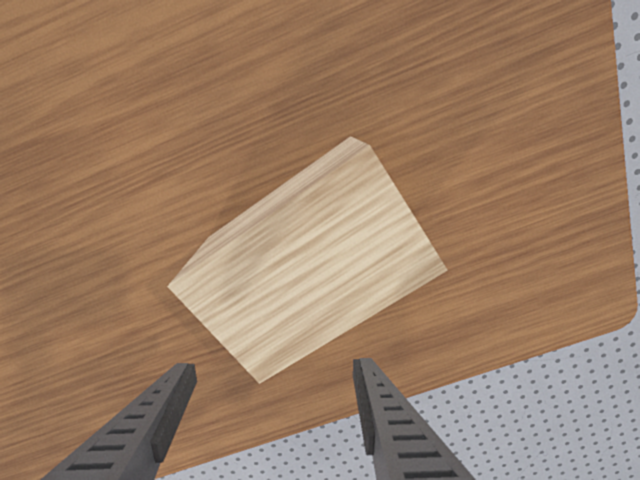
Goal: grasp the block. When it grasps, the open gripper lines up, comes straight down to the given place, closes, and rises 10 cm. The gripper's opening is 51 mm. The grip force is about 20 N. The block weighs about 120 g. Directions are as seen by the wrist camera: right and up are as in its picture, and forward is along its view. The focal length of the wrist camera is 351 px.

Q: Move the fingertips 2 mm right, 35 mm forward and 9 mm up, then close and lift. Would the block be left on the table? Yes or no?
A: Yes
